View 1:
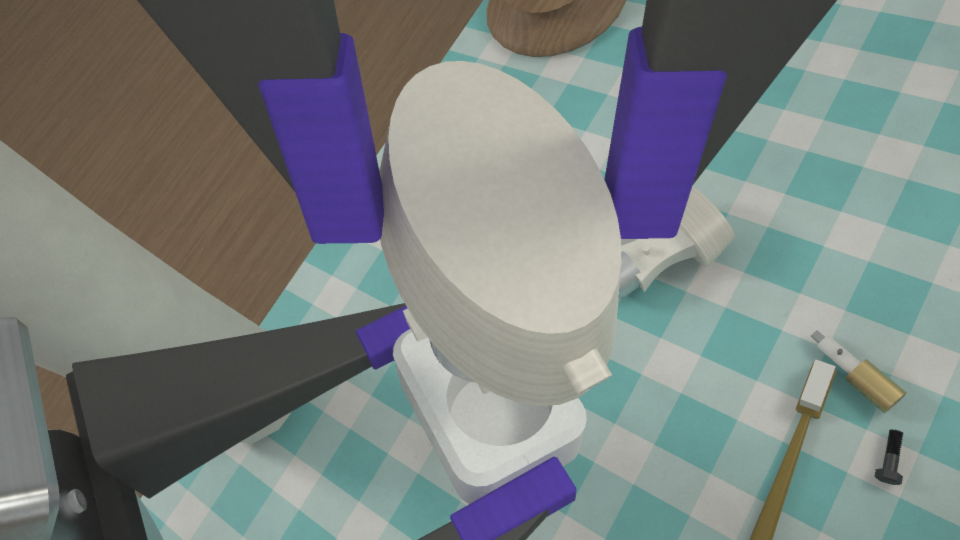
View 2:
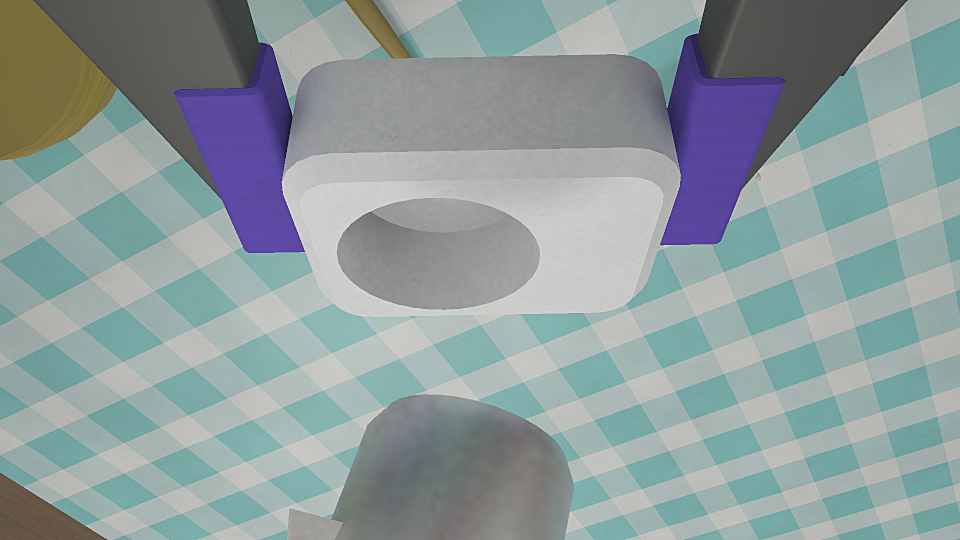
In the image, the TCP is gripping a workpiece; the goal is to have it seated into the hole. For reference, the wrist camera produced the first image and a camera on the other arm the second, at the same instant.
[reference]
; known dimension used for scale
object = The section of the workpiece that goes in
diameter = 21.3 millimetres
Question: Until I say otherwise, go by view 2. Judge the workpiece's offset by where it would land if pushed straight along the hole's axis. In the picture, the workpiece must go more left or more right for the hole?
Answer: More left

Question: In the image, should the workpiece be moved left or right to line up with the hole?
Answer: Left

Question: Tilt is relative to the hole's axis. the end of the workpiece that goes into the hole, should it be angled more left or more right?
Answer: left

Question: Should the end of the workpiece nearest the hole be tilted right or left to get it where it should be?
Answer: left

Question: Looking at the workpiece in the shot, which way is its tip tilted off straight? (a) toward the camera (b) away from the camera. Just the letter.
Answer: b

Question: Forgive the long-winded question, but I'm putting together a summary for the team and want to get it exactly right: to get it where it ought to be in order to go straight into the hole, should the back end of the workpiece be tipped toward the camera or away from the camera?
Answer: Away

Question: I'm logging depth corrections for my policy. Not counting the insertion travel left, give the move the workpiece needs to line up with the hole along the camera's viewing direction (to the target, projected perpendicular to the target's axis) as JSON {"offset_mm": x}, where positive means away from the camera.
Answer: {"offset_mm": 2}
